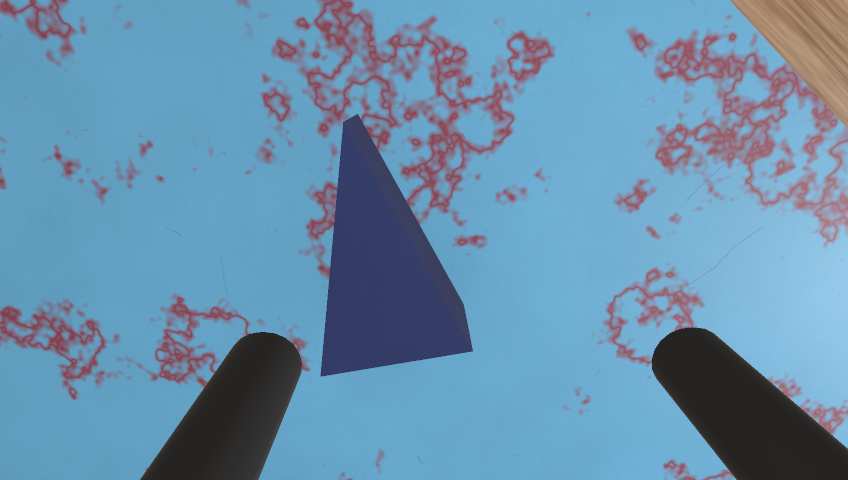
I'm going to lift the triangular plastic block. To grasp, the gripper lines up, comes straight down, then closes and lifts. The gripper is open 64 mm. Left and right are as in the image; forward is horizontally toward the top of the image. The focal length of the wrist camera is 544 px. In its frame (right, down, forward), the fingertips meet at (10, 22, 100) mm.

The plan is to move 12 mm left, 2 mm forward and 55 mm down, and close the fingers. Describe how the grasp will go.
It's held firmly, and lifts cleanly.

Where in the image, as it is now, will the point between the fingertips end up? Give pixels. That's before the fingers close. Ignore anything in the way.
(412, 254)

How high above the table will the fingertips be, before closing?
9 mm
